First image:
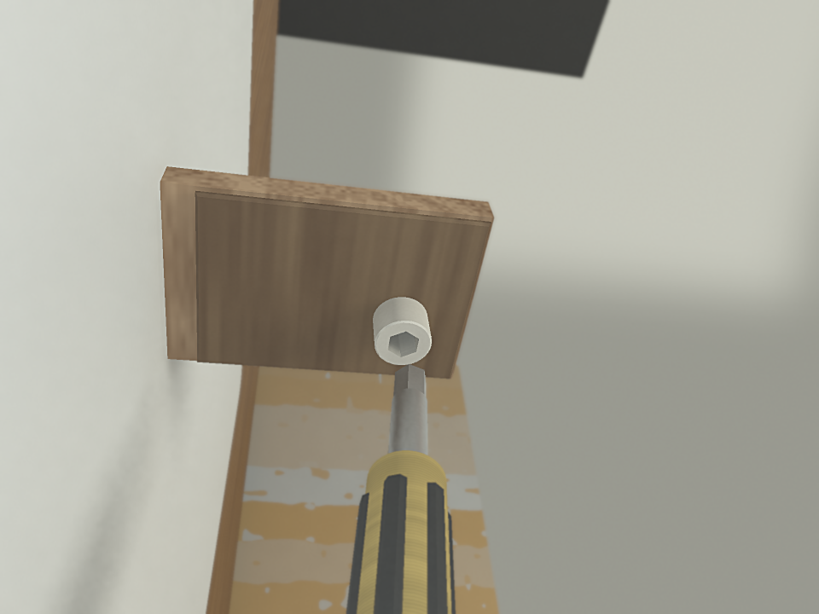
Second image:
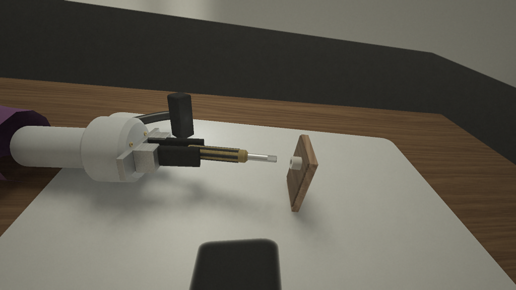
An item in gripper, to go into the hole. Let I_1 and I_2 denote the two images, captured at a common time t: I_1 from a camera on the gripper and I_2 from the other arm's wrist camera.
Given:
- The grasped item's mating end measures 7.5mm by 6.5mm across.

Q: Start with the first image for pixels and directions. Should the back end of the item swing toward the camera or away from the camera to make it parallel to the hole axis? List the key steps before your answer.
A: If it were straight, the item would be seen about 42° from end-on
It's seen about 33° from end-on
Its back end leans 42 - 33 = 9° toward the camera, so its tip points away from the camera
So: Away
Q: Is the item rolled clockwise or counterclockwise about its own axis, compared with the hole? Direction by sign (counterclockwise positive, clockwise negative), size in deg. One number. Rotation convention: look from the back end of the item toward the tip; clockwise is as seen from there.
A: 15
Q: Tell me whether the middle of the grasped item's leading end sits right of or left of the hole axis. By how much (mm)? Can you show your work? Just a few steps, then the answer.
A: Tip at (410, 377), hole at (403, 344)
Gap along the axis ≈ 15.4 mm
Pushed straight in, it lands at (405, 334)
Its miss has a component of 3.0 px right
Scale that way ≈ 4.16 px/mm
Offset = 3.0 / 4.16 = 0.7 mm
So: Right, 0.7 mm
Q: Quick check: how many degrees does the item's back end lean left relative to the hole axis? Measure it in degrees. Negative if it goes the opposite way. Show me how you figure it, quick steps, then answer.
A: Tip at (410, 377)
50 mm back along its center line: (404, 548)
If it were straight, that would be at (436, 579)
The difference has a component of 28.2 px left
At about 6.17 px/mm, that's 28.2 / 6.17 = 4.6 mm
Its back end leans asin(4.6 / 50) = 5° that way, so its tip points right
So: 5
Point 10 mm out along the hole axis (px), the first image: (406, 371)
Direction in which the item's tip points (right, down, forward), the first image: [0.02, -0.46, 0.89]
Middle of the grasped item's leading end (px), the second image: (276, 159)
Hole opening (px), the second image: (290, 162)
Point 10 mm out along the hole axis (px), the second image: (281, 161)
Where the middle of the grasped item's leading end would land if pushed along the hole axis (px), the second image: (290, 160)
